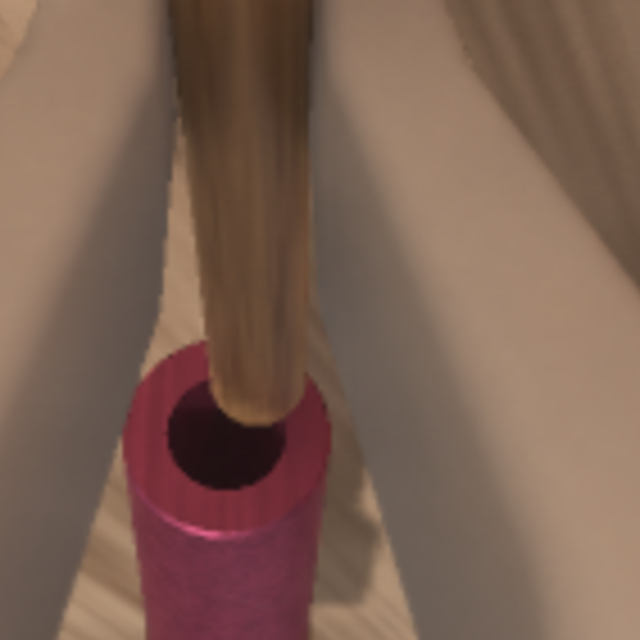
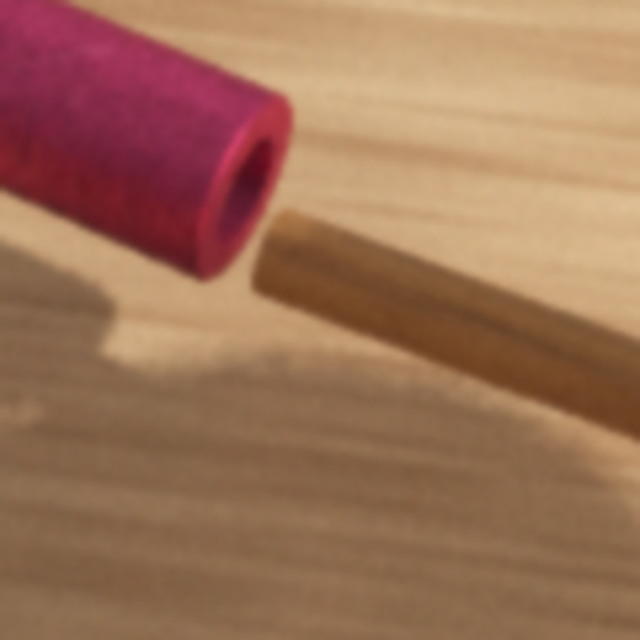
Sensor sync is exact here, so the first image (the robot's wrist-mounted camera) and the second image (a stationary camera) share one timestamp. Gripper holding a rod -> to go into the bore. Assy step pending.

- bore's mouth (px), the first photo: (226, 432)
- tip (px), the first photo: (258, 378)
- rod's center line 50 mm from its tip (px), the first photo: (245, 112)
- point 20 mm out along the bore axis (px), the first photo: (226, 339)
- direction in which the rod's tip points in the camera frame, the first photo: [0.00, 0.58, 0.82]
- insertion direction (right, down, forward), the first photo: [-0.03, 0.62, 0.78]
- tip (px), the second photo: (271, 251)
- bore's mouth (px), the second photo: (246, 190)
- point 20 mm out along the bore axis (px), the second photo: (427, 270)
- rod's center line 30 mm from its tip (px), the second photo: (554, 358)
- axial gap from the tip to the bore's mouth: 4.7 mm
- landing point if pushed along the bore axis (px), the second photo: (229, 232)
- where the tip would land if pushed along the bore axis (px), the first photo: (257, 399)
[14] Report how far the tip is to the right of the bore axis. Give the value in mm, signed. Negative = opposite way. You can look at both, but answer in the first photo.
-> 3.0
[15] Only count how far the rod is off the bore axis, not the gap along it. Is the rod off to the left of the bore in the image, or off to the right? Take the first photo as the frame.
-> It's off to the right.
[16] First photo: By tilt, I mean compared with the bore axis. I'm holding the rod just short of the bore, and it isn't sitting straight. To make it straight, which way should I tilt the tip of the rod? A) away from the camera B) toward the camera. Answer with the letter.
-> B
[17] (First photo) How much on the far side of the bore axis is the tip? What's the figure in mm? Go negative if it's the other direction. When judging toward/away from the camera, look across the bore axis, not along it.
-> 3.4
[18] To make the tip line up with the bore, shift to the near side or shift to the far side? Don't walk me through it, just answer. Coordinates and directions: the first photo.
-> near side
